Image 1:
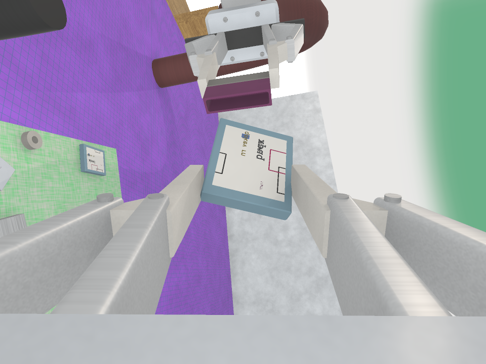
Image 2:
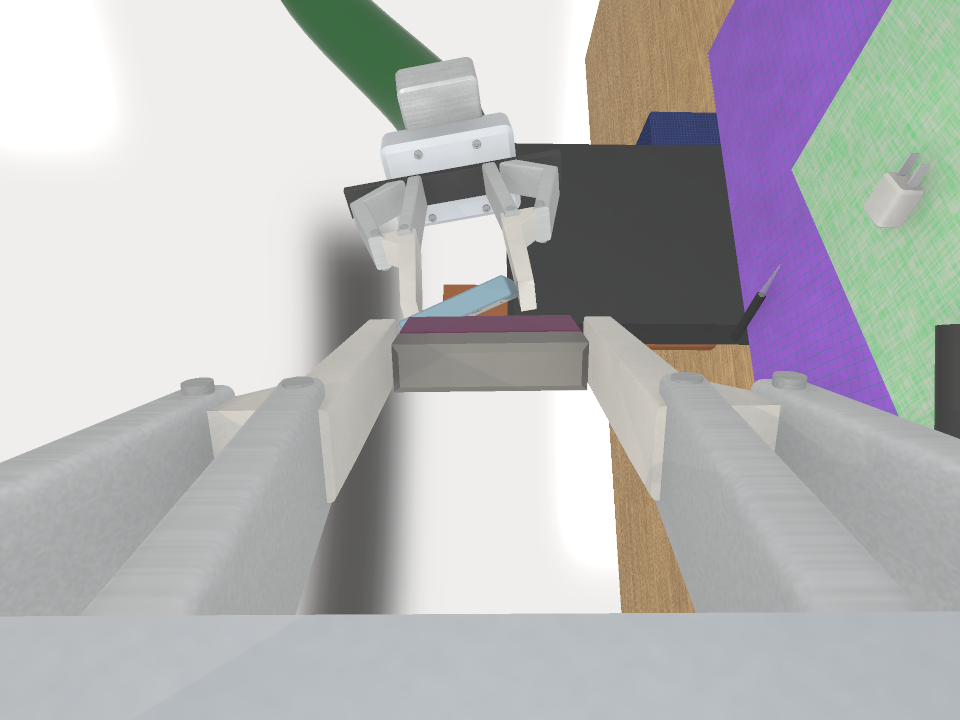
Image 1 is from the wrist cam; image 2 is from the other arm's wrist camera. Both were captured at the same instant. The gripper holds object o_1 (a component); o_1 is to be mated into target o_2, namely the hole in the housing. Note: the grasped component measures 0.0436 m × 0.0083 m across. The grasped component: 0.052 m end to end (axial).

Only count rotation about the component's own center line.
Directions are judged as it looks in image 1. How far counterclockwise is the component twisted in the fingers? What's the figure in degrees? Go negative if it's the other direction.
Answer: -14.1
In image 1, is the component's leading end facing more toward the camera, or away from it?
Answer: Away
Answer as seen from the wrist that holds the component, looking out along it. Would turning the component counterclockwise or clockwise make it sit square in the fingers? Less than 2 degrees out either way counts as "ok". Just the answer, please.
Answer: Counterclockwise
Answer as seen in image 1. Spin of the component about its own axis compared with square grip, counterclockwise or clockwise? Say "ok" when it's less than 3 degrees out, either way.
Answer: Clockwise
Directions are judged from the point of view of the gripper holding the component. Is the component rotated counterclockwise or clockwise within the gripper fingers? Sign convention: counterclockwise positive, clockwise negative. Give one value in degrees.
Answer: -14.1
